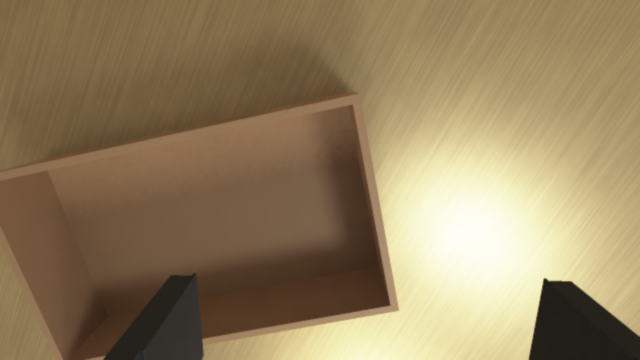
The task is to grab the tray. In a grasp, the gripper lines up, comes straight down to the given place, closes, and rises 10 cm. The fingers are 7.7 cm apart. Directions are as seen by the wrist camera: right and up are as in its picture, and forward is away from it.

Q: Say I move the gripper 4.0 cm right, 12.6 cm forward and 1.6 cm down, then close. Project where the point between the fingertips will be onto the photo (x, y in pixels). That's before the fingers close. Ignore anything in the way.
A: [408, 263]

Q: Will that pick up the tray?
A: Yes.

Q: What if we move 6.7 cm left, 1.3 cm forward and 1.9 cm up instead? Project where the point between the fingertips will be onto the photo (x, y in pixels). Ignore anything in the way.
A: [110, 226]

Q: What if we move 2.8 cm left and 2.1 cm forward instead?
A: [261, 290]
